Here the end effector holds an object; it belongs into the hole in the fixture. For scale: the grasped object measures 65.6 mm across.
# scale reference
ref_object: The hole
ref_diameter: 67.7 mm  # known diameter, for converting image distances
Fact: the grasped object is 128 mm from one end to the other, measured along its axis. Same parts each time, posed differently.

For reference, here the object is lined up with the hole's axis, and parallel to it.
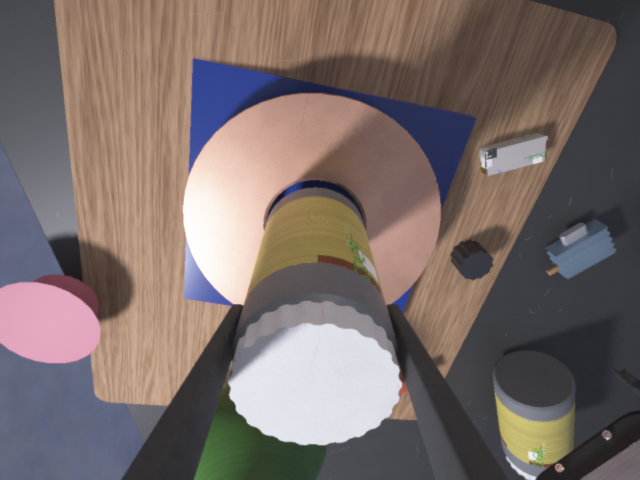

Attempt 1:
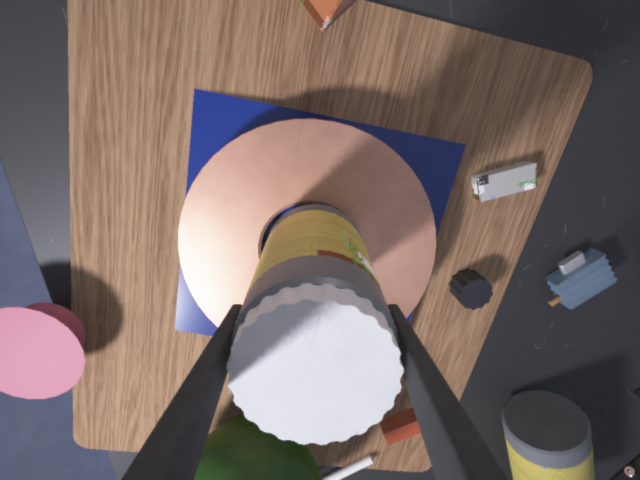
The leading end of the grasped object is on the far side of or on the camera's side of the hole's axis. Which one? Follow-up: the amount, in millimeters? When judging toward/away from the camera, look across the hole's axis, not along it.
camera's side, 1 mm

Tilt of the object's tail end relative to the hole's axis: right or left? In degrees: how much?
0°

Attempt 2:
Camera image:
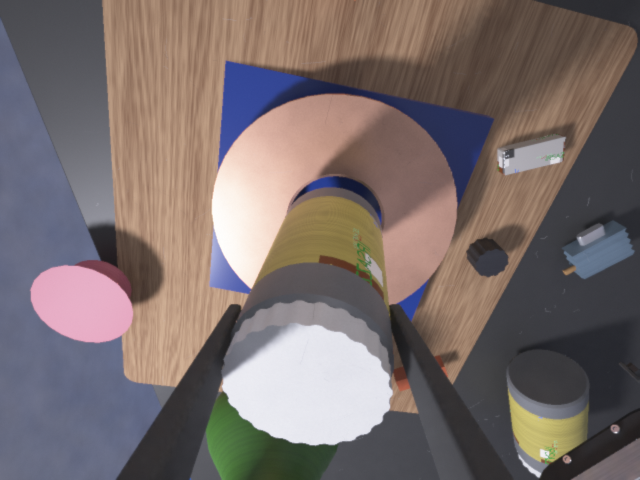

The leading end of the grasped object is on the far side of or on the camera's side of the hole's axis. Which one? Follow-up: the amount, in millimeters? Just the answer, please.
camera's side, 2 mm

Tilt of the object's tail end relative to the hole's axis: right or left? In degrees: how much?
left, 4°
